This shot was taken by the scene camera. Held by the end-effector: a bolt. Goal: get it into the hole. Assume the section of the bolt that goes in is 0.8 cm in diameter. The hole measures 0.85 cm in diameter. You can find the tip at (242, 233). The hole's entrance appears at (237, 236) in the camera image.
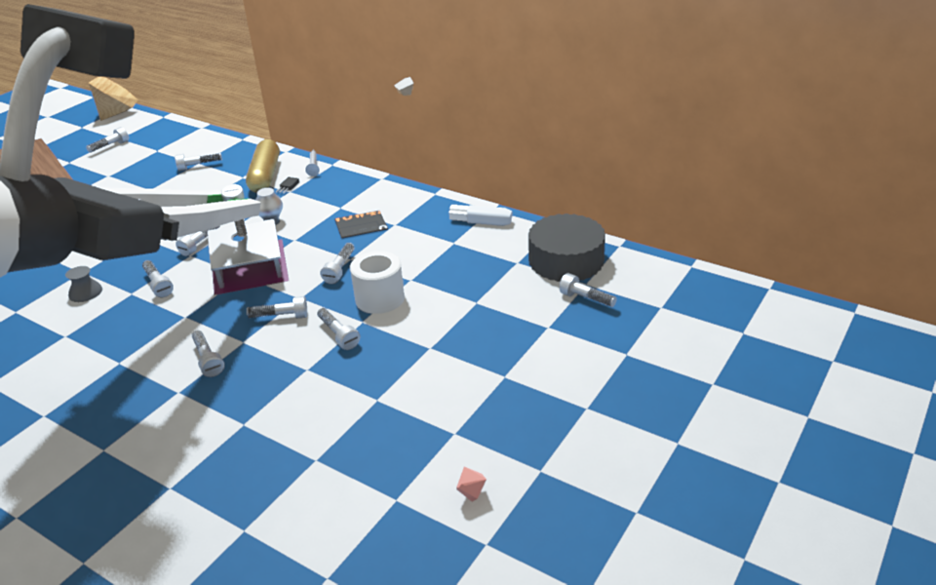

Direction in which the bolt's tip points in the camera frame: [0.01, 0.73, 0.69]
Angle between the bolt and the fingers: 58°
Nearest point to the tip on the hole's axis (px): (237, 234)
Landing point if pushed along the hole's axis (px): (242, 235)
